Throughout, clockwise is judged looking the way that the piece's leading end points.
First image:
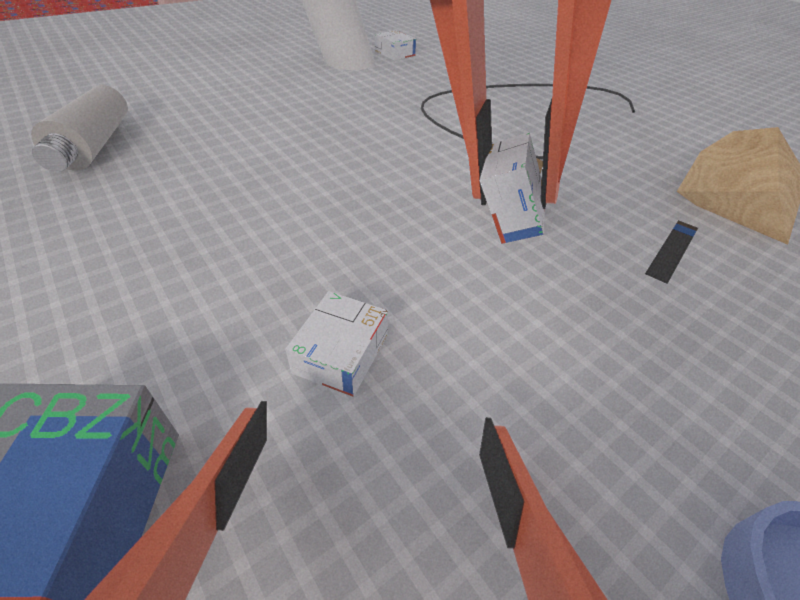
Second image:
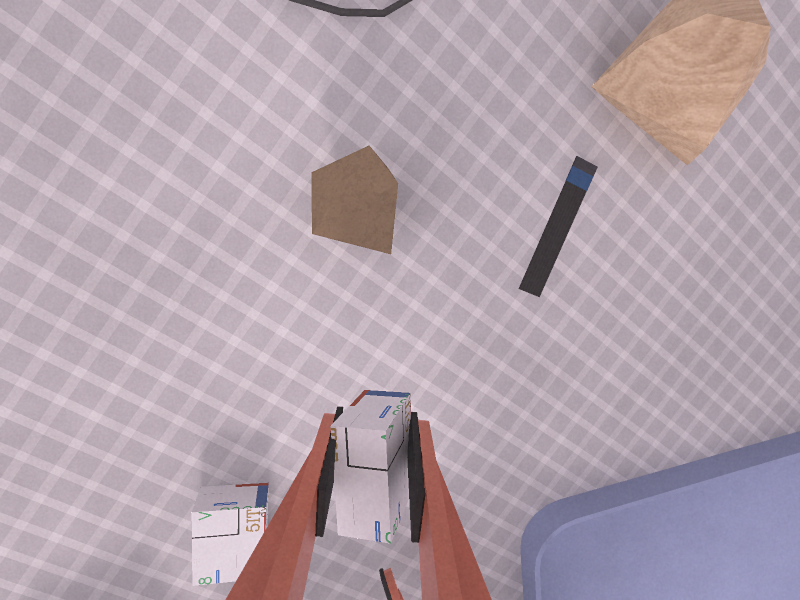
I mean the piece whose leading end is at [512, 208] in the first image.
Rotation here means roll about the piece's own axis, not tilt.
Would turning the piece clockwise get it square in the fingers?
No
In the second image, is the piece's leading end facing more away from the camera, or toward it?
Away
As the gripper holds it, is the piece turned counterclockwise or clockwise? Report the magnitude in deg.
17 degrees clockwise
